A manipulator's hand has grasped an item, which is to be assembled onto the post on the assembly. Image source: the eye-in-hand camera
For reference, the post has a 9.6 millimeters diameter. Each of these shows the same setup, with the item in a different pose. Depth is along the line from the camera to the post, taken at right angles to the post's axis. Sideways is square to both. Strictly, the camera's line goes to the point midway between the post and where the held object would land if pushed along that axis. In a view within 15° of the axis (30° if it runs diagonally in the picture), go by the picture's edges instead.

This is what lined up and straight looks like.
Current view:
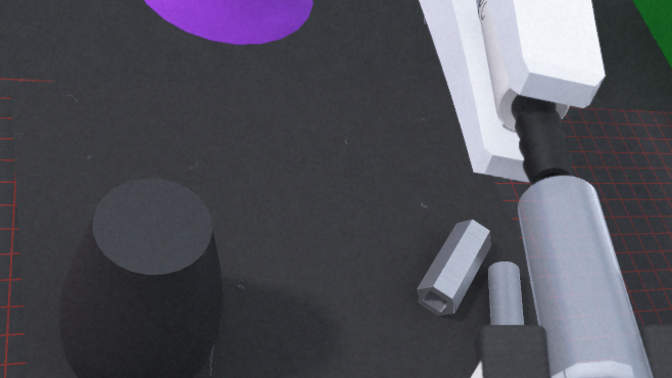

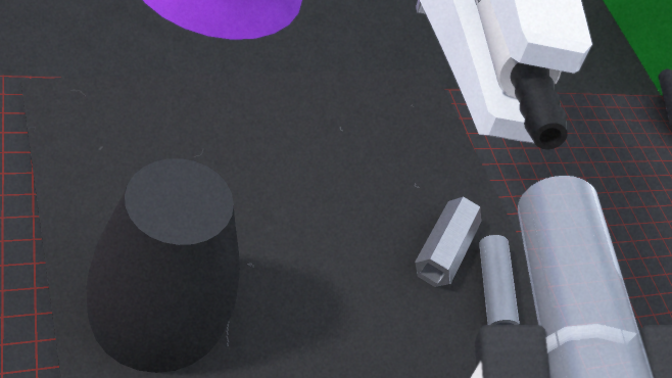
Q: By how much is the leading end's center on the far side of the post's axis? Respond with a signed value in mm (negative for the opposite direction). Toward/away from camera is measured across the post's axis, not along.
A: -9
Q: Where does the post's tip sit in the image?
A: (550, 136)
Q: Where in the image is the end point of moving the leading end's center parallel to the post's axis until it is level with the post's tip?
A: (527, 109)
